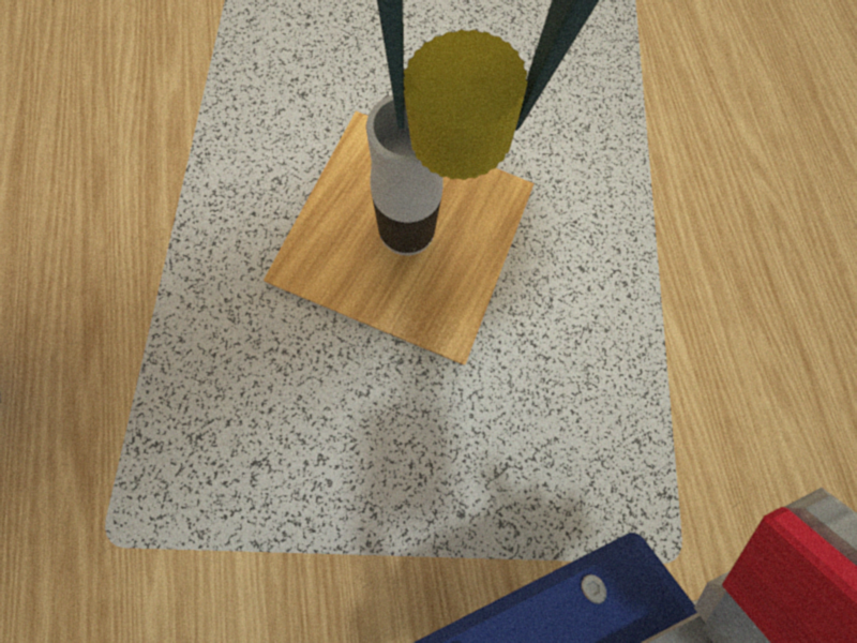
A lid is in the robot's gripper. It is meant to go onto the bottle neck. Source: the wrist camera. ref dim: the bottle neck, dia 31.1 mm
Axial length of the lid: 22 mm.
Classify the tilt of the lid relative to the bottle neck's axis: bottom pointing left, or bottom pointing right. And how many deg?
7° right
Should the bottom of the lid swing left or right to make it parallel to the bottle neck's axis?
left
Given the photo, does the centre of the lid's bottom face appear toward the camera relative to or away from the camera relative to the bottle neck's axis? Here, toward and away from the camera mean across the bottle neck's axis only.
toward
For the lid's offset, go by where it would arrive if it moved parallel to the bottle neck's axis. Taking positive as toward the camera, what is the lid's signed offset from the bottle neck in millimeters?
+5.6 mm
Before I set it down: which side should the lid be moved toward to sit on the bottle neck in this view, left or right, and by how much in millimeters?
Left, 20.4 millimeters
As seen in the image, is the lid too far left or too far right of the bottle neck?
Too far right
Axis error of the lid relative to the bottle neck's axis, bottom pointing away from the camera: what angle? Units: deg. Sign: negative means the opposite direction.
-1
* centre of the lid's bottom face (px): (461, 135)
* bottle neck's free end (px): (406, 126)
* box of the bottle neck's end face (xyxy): [367, 93, 445, 161]
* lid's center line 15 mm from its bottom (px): (463, 99)
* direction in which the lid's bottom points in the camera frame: [0.06, 0.23, 0.97]
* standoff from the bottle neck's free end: 5.4 mm
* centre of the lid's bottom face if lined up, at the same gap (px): (407, 114)
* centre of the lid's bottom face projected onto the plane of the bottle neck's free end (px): (458, 146)
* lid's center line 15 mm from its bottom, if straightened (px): (469, 100)
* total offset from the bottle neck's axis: 21.2 mm
